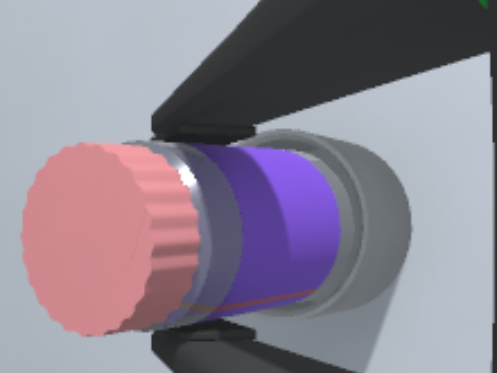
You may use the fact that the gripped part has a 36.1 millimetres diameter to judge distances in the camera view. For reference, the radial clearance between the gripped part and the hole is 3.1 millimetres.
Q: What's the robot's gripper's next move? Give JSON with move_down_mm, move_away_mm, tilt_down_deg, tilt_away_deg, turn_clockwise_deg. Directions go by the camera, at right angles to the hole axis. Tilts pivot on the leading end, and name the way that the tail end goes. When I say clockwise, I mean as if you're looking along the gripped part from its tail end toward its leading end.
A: {"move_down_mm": -0.2, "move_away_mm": 5.1, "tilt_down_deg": -2, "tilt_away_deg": -5, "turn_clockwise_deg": 0}
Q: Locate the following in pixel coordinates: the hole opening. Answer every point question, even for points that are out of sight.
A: (278, 225)
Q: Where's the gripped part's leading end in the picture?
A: (291, 226)
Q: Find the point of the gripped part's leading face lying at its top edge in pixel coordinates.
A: (291, 159)
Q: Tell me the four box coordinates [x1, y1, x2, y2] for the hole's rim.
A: [206, 139, 358, 311]
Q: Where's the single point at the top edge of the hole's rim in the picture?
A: (279, 138)
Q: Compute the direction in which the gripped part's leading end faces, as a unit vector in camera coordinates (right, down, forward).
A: [0.64, -0.04, 0.77]
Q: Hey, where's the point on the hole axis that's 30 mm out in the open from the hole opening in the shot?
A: (211, 224)
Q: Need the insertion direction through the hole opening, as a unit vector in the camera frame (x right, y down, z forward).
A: [0.56, 0.00, 0.83]
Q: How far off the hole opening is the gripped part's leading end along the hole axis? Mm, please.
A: 3 mm
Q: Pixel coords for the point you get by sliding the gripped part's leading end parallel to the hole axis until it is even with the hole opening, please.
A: (297, 226)
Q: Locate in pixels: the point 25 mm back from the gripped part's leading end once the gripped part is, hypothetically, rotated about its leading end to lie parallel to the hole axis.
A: (237, 225)
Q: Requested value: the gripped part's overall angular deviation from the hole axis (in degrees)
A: 6°
